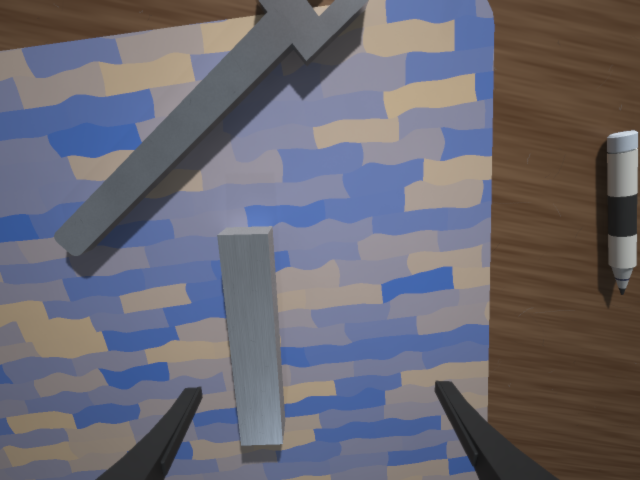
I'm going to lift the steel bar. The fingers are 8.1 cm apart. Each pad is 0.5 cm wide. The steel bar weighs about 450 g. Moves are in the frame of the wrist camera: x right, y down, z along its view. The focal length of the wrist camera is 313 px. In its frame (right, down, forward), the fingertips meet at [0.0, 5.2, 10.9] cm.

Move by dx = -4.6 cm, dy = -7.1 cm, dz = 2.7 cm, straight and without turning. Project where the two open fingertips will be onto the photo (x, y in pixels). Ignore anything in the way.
[120, 198] and [307, 195]

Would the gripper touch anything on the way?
No.

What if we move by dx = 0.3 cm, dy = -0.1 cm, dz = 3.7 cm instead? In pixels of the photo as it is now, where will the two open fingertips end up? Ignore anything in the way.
[239, 350] and [412, 346]

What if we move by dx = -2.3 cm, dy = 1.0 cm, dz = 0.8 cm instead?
[148, 406] and [364, 400]

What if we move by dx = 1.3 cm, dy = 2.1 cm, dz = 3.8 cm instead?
[260, 397] and [432, 393]
